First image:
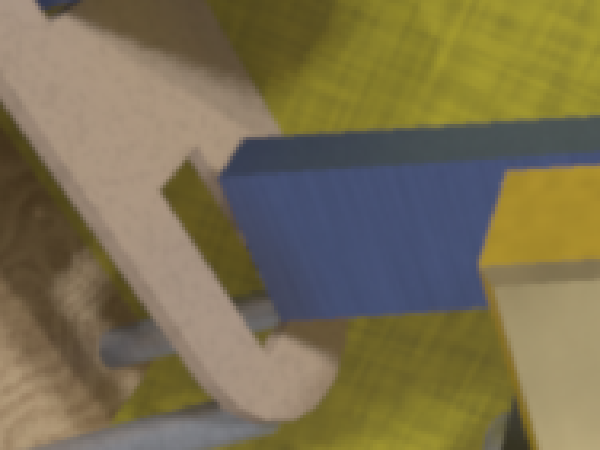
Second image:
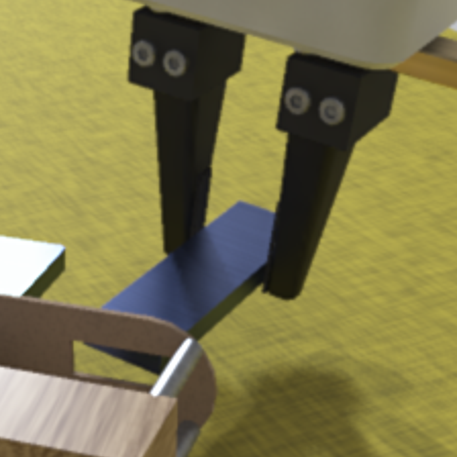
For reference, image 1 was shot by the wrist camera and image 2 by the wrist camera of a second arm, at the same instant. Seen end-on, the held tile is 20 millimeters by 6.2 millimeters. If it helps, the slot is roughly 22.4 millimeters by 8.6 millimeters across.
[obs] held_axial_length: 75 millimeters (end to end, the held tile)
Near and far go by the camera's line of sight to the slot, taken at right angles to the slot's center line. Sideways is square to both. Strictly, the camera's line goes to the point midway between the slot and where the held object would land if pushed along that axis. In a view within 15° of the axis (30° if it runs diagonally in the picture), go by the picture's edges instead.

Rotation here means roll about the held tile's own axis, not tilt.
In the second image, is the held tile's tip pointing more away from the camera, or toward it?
Toward
